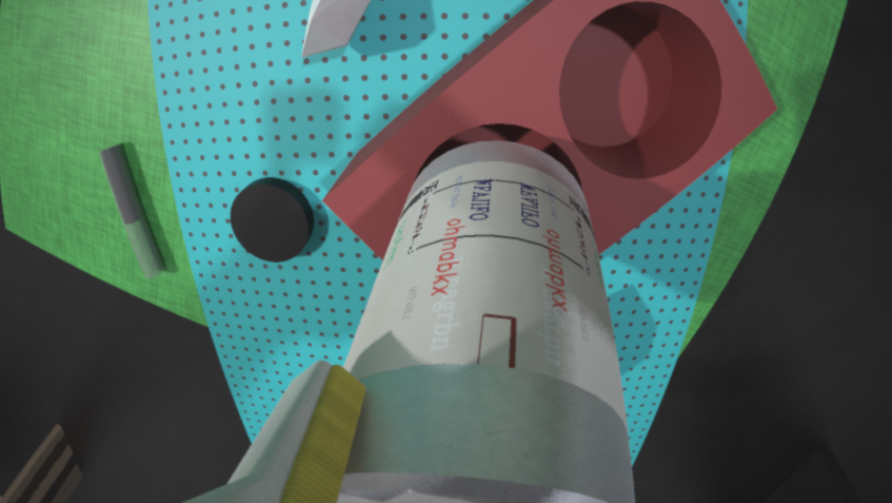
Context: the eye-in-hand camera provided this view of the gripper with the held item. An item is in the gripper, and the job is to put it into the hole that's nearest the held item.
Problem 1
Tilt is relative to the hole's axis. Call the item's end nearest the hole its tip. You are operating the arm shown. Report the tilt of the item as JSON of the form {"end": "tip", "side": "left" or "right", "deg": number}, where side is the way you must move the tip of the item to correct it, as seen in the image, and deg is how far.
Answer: {"end": "tip", "side": "left", "deg": 8}
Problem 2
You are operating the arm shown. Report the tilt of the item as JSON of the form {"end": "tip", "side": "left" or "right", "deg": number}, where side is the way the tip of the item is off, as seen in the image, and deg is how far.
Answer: {"end": "tip", "side": "right", "deg": 8}
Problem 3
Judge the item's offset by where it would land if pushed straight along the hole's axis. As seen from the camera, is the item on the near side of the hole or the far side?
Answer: near
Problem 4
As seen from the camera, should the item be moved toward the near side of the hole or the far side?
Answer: far
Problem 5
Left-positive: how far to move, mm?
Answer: -1.3 mm
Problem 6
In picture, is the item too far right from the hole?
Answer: No
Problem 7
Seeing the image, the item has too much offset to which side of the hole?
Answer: The left
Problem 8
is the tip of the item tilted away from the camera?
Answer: no
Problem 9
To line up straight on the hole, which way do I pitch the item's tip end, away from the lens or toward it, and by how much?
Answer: Away from the lens, 8°
